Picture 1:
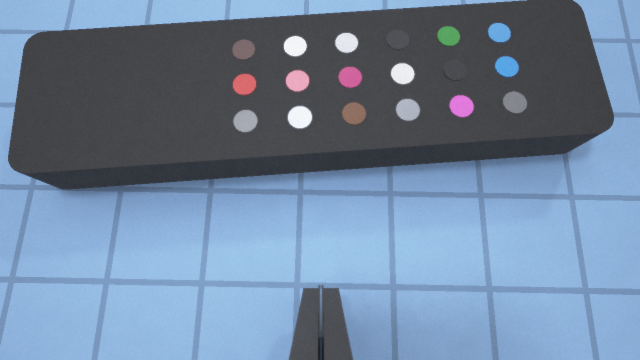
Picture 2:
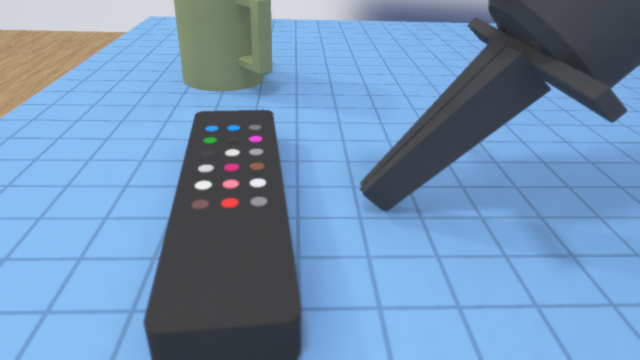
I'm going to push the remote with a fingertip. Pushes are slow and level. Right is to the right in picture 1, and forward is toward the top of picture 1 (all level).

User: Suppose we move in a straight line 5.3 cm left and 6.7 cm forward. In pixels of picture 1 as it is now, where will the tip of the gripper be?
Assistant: (163, 96)

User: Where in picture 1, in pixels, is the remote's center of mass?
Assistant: (311, 94)

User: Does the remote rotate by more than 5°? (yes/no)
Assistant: yes

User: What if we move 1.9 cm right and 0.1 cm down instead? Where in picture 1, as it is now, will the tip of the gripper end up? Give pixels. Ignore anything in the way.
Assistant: (387, 307)

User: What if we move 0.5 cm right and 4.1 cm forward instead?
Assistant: (337, 172)
